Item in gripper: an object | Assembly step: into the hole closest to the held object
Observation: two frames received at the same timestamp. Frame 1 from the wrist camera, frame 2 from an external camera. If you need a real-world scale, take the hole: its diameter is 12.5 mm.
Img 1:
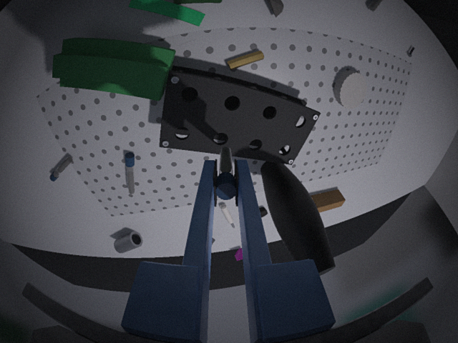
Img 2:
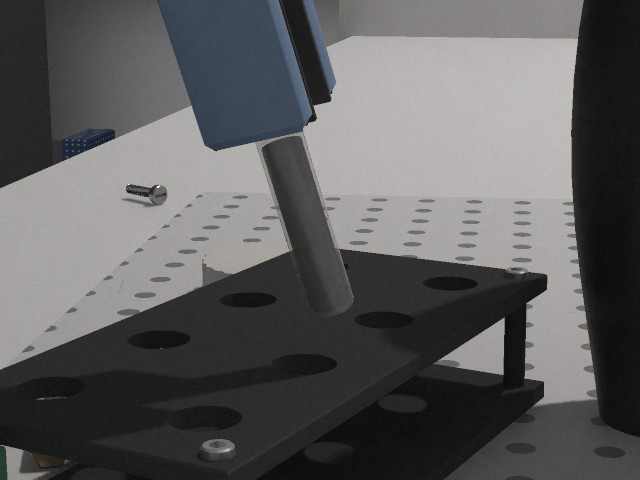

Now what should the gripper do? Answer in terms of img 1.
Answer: Tilt the object's tail end 6° right and 16° farther from the camera, pivoting on its leading end. Shift the object 1 mm left and 5 mm closer to the camera. Then push it straight in.
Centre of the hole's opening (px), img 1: [220, 139]
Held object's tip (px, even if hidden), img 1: [225, 150]
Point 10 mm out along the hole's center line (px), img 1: [222, 145]
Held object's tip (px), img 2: [332, 308]
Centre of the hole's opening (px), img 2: [303, 363]
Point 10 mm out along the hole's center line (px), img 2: [303, 312]
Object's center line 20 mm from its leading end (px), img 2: [301, 210]
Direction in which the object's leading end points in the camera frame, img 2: [0.28, 0.91, 0.31]
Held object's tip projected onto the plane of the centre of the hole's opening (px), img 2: [332, 361]
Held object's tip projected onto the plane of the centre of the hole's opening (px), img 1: [223, 143]
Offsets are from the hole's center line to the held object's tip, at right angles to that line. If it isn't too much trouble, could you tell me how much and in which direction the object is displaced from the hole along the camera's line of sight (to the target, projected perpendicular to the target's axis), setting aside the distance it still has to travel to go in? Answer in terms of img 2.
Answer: 1 mm away from the camera
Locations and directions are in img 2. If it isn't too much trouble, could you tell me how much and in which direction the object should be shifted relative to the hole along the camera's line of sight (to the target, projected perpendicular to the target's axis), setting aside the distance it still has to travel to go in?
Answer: 1 mm toward the camera
